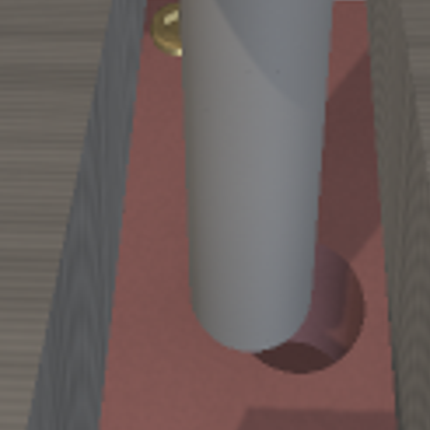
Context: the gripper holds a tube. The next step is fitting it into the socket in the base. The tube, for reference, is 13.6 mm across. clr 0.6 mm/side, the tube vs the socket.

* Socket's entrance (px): [297, 304]
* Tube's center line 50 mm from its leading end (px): [255, 30]
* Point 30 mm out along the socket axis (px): [306, 163]
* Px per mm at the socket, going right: 9.1
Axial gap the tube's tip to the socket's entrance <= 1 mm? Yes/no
Yes
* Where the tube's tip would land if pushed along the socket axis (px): [250, 289]
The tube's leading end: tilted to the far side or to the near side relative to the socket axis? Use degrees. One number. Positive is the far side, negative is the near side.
0
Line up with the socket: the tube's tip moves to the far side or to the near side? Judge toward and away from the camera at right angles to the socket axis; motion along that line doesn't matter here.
Near side
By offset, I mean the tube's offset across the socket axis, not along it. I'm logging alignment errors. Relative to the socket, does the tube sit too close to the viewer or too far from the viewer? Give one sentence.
It sits too far from the viewer.
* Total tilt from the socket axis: 0°
